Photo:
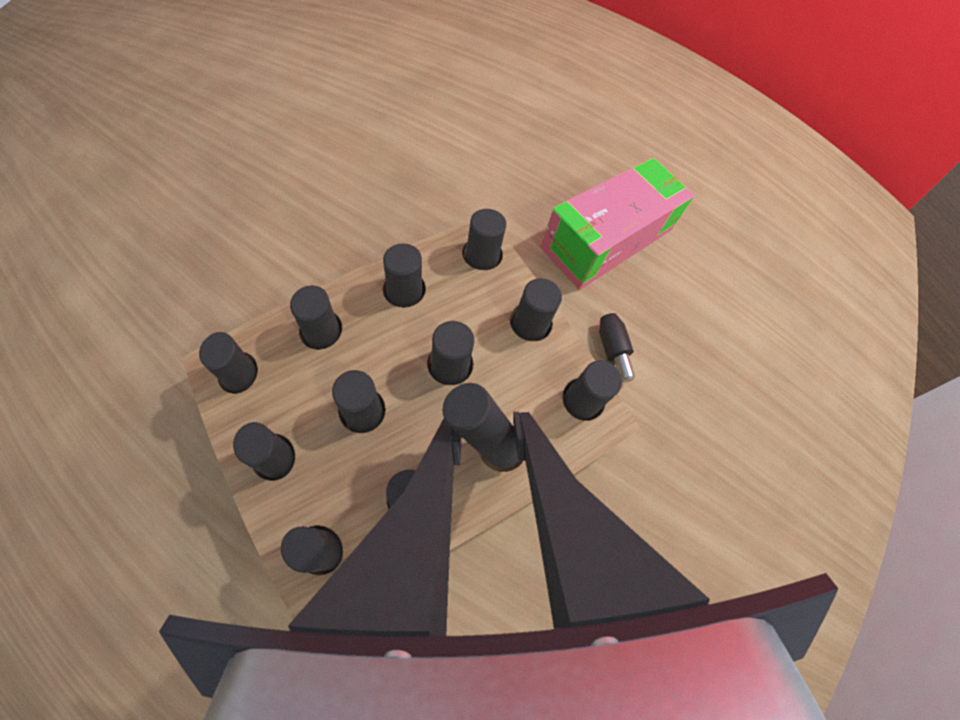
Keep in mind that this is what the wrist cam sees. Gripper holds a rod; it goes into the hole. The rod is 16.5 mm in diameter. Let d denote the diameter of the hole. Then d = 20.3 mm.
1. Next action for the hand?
Swing the rod's upper end 24° right and 5° toward the bottom of the picture, pivoting on its bottom. Move the rod 1 mm toward the top of the picture. Then push it straight in.

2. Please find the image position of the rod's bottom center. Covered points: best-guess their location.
[504, 448]

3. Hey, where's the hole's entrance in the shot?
[502, 447]

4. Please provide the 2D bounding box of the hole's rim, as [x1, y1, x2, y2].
[478, 424, 527, 471]

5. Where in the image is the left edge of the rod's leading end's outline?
[487, 450]

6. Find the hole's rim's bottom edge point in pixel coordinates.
[503, 472]

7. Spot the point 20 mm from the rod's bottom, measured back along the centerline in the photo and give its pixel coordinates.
[490, 432]

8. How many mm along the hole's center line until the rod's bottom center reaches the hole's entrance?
5 mm

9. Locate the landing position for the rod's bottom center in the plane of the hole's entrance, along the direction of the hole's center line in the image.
[503, 451]

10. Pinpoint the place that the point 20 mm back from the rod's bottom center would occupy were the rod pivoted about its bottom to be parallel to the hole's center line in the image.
[513, 437]
